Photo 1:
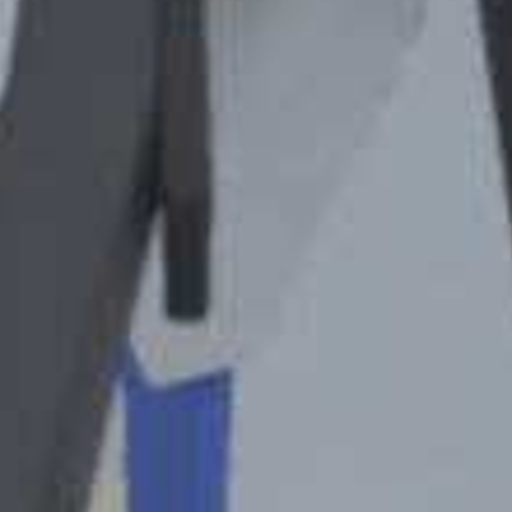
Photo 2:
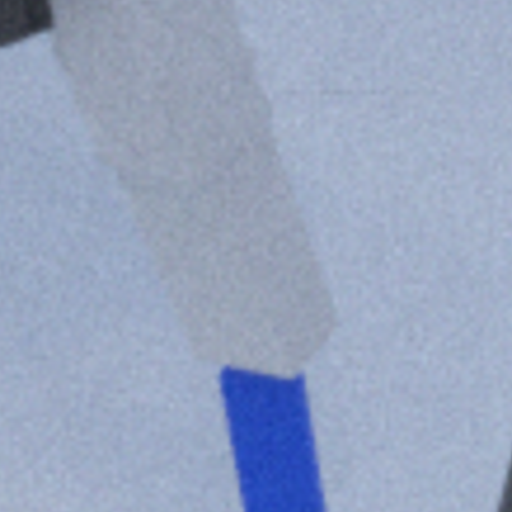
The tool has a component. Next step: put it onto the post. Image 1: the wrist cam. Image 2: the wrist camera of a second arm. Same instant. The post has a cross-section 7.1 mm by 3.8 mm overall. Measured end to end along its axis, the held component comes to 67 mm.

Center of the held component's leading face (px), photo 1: (174, 299)
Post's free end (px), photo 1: (177, 351)
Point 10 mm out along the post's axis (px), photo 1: (178, 274)
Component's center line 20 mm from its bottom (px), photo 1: (241, 120)
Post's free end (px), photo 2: (260, 367)
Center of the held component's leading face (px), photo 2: (267, 342)
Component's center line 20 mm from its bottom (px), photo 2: (199, 167)
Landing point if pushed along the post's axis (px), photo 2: (273, 373)
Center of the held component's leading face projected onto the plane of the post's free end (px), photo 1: (173, 325)

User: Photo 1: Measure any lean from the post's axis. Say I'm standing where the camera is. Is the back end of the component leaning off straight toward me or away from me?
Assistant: Away

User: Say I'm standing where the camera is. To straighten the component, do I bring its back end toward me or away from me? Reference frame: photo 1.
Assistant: Toward

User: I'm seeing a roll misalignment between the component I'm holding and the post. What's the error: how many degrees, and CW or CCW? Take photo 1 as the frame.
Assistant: 25.9° CW

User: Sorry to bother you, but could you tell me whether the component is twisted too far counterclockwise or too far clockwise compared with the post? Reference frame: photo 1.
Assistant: Clockwise

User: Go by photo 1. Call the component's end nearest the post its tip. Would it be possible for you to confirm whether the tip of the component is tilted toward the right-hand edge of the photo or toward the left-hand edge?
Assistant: It is tilted toward the left-hand edge.

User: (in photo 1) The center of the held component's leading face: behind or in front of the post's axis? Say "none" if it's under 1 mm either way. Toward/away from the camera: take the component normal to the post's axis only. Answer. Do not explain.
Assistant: Behind

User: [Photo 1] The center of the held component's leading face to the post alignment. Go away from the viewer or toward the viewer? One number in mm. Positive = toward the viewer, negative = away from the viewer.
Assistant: +1.9

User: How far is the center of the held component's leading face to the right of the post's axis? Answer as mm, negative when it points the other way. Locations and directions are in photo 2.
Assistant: +1.1
